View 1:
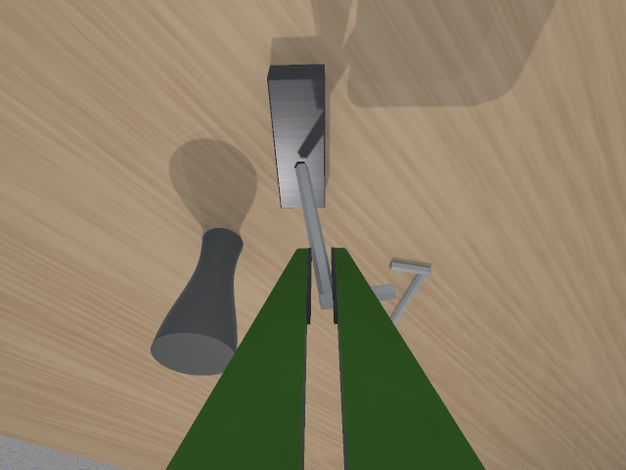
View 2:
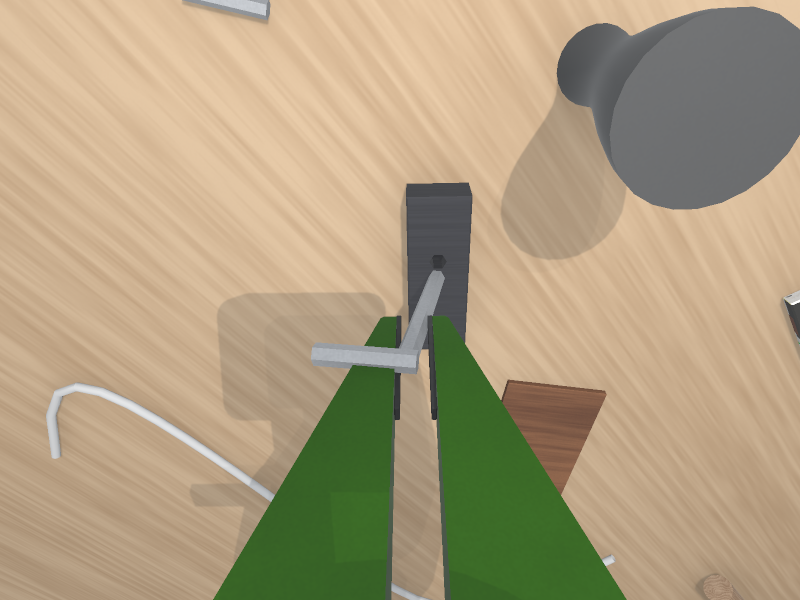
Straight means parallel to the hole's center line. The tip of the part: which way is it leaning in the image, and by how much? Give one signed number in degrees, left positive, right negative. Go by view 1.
10°

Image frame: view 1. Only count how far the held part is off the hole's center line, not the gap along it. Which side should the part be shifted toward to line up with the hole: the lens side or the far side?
the far side

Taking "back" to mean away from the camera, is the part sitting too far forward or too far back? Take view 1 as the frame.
too far forward

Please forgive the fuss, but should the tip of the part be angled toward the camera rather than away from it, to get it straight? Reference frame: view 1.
No

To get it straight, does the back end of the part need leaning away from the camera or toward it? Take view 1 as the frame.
Toward the camera

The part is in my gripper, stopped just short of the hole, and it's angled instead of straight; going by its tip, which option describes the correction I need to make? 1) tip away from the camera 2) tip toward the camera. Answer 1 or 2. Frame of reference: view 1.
1
